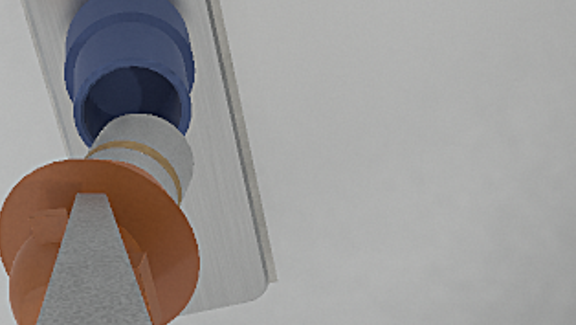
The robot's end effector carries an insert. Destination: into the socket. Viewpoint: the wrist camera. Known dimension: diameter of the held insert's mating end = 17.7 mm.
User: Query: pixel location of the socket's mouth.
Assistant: (132, 113)
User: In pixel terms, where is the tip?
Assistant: (144, 158)
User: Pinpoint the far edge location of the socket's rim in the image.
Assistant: (136, 157)
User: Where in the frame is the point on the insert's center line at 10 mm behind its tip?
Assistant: (130, 185)
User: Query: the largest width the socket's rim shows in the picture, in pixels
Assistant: 99 px
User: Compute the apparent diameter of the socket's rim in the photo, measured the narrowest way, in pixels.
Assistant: 89 px
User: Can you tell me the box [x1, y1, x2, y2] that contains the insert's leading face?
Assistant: [97, 113, 192, 200]
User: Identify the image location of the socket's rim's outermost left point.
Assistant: (83, 117)
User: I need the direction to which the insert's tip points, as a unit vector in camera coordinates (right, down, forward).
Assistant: [0.27, -0.48, 0.83]
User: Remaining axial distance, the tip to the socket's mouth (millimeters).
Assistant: 16 mm
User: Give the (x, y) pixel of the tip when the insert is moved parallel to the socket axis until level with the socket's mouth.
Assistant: (140, 117)
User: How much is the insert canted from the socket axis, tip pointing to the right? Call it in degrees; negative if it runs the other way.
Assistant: 16
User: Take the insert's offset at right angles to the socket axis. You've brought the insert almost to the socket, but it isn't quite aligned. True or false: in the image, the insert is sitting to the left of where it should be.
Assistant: False
